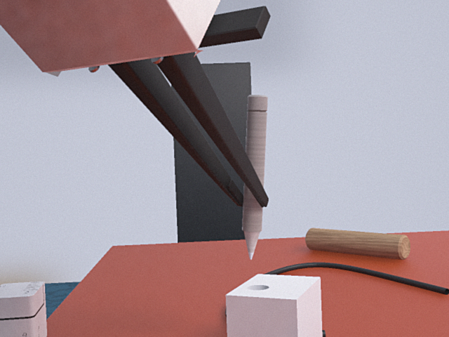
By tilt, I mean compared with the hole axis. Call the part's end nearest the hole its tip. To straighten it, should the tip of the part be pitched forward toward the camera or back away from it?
The tip should be pitched forward toward the camera.

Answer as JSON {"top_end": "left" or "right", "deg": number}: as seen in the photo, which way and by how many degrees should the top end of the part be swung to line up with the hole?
{"top_end": "left", "deg": 5}

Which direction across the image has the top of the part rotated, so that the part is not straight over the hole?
Right

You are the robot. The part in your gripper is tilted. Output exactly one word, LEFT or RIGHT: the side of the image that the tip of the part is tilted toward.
LEFT

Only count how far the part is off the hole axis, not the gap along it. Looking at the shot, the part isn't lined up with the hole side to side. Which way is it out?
Left

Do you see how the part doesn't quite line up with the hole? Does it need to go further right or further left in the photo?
It needs to go further right.

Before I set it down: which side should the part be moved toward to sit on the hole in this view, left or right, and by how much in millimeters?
Right, 4 millimeters
